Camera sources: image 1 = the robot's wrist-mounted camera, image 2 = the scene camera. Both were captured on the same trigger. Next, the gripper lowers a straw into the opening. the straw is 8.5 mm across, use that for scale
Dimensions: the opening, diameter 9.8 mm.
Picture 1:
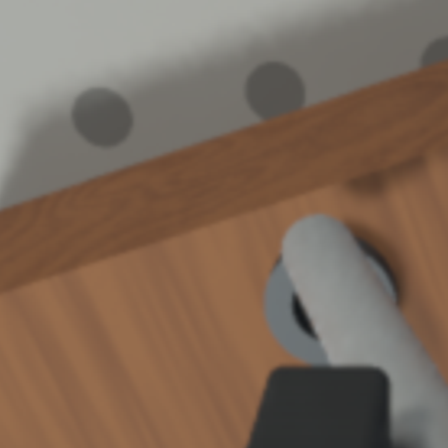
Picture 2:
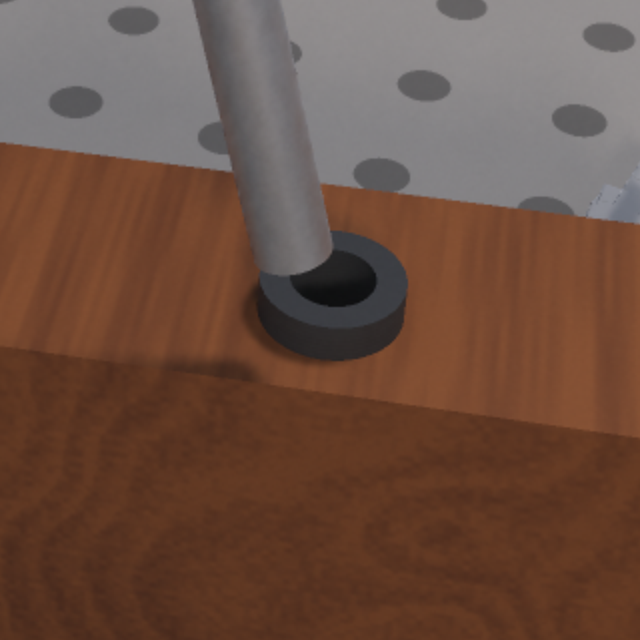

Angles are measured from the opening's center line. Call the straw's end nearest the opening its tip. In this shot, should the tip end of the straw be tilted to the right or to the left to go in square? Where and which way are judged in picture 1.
It should be tilted to the right.
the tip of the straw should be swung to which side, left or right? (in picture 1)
right
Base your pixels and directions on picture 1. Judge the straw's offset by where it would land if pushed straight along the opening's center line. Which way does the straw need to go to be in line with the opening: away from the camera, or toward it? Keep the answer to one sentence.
It needs to go away from the camera.
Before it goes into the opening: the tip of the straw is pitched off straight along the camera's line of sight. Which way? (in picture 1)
Away from the lens
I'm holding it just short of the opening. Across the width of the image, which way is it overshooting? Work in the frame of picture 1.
To the left.
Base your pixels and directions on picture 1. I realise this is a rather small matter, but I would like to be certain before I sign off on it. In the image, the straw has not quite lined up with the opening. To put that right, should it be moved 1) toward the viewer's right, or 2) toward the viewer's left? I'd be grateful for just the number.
1
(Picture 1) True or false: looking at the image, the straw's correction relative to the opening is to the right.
True
